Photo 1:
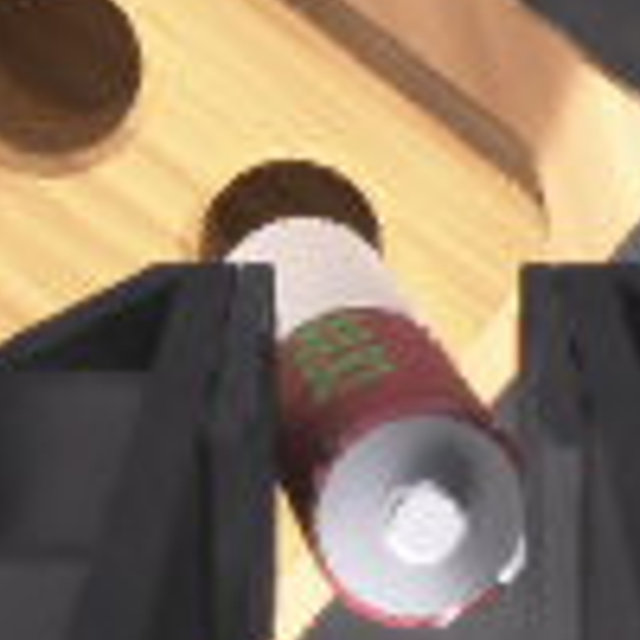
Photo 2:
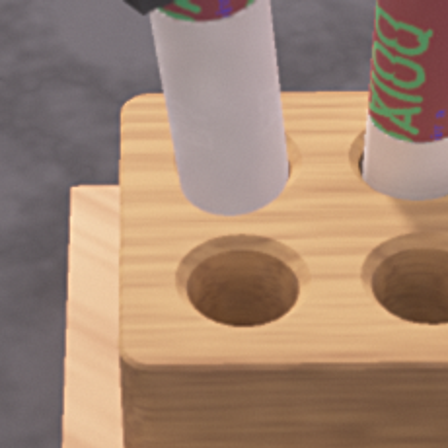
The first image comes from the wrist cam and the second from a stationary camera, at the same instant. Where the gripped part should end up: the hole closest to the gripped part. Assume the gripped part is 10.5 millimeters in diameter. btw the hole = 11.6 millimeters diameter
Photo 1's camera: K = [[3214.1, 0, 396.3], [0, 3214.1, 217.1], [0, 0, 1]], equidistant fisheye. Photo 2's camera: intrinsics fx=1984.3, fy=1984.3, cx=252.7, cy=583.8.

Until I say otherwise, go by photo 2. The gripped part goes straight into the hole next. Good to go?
No. Tilt the gripped part's back end 6 degrees right and 6 degrees farther from the camera, pivoting on its leading end. Shift the gripped part 1.0 mm right and 0.5 mm farther from the camera. Then push it straight in.
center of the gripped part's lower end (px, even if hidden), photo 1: (301, 305)
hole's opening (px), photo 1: (290, 253)
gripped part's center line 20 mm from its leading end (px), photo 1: (348, 388)
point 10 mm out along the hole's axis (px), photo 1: (284, 288)
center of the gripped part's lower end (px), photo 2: (234, 178)
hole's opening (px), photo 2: (243, 279)
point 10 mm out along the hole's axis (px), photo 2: (244, 202)
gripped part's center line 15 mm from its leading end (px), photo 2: (217, 58)
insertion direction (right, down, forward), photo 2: [-0.02, 0.63, 0.78]
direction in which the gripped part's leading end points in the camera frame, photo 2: [0.10, 0.54, 0.83]
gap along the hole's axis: 13.4 mm
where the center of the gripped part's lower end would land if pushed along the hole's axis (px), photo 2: (233, 283)
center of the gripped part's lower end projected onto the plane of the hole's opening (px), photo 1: (307, 257)
